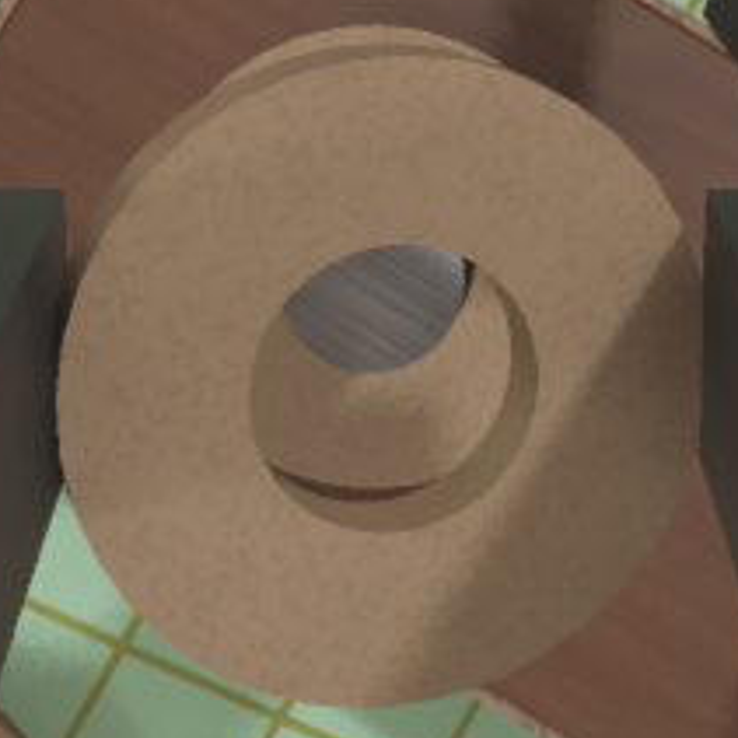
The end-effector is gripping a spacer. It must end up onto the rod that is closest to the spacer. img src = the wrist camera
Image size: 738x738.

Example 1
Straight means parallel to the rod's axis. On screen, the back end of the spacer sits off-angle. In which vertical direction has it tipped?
Down
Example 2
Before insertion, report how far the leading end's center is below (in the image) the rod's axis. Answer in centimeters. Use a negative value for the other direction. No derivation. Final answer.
0.40
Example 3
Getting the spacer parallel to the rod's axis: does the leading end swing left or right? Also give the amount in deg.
14° right
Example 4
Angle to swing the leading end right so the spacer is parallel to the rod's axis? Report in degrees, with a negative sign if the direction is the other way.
14
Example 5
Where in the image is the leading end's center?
(373, 364)
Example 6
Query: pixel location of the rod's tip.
(371, 279)
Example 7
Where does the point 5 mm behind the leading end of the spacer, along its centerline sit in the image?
(390, 384)
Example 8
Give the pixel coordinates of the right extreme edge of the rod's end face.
(464, 279)
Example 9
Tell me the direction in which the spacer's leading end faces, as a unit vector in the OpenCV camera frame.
[-0.25, -0.19, 0.95]
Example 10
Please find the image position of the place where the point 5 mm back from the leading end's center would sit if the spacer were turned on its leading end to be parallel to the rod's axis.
(372, 372)
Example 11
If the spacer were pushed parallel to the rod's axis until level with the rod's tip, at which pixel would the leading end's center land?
(375, 325)
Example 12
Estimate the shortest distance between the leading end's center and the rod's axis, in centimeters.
0.40
